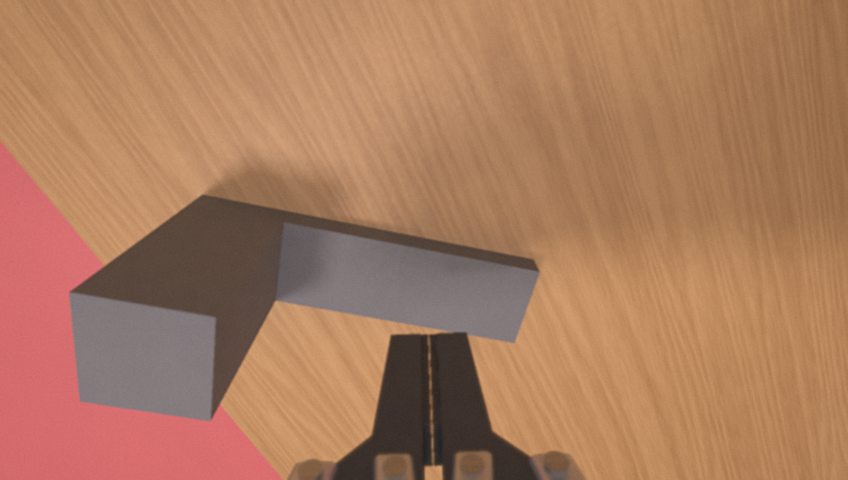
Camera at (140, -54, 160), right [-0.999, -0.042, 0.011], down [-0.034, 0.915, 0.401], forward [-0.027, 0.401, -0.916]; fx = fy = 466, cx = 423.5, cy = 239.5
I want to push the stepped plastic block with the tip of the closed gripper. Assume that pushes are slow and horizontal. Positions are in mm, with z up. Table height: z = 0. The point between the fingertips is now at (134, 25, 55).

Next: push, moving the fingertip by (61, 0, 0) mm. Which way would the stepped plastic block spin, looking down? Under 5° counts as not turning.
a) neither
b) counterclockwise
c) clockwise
a
